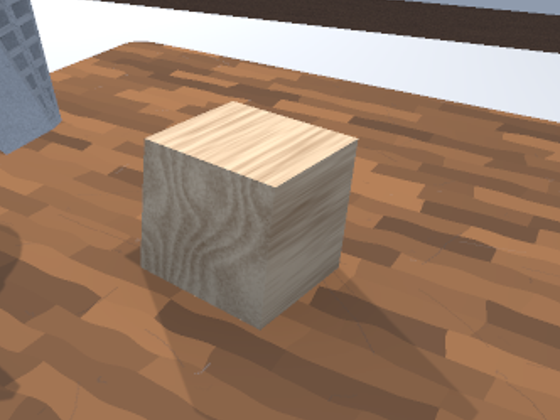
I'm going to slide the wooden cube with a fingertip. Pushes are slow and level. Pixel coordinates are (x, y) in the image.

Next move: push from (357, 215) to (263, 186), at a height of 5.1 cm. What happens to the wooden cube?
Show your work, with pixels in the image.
In the image, it goes mostly left.
The center of mass is at (245, 205). Projected to the push's height, it's at (249, 153).
The push's line passes below the center of mass.
Pushing left, below the center of mass, turns it clockwise.
Answer: It slides, and turns clockwise by about 30° (seen from above).
